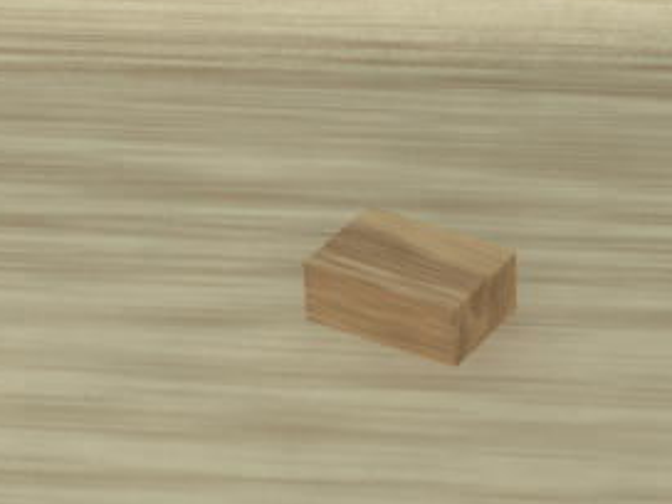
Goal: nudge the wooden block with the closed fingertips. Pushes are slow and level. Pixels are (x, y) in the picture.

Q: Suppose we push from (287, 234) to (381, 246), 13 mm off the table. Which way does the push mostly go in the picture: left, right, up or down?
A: right

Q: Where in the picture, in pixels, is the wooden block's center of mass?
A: (411, 285)

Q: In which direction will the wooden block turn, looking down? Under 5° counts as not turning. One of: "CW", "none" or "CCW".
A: CW
